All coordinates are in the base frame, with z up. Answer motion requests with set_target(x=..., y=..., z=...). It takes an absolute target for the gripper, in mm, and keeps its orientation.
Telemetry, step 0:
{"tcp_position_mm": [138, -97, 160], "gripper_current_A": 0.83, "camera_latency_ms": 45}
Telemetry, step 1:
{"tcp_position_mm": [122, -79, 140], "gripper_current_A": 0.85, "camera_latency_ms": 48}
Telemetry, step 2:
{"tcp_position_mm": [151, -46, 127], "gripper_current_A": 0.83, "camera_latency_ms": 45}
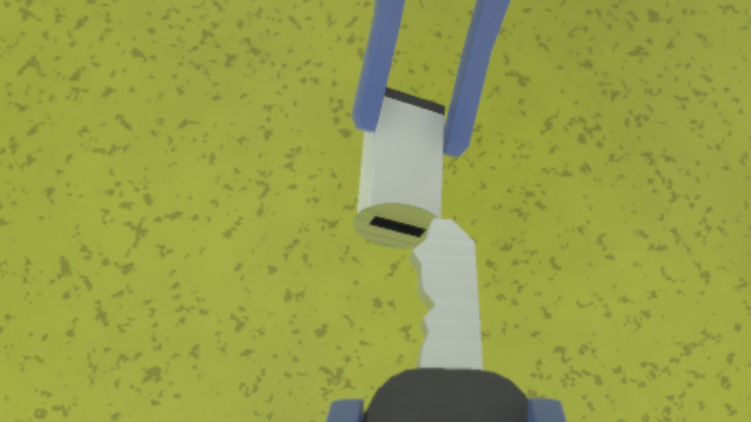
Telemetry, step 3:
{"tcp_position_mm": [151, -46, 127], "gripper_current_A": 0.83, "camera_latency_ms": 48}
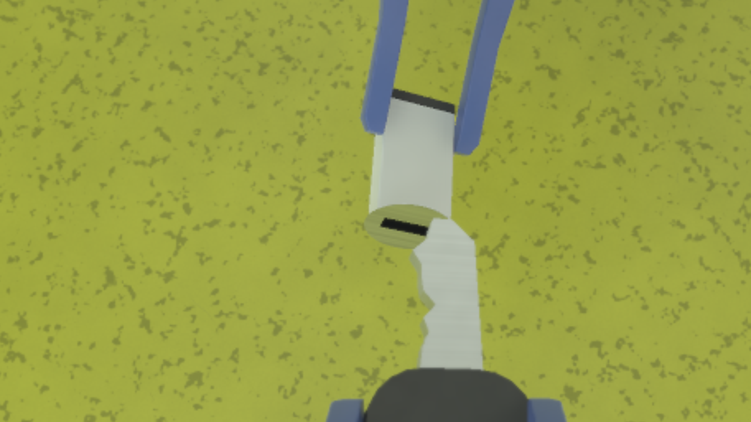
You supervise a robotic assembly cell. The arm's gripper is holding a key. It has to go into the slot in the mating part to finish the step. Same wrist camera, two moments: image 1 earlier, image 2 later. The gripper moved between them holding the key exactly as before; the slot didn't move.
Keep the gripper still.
set_target(x=151, y=-46, z=127)

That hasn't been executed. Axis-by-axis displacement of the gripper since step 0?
[13, 51, -33]
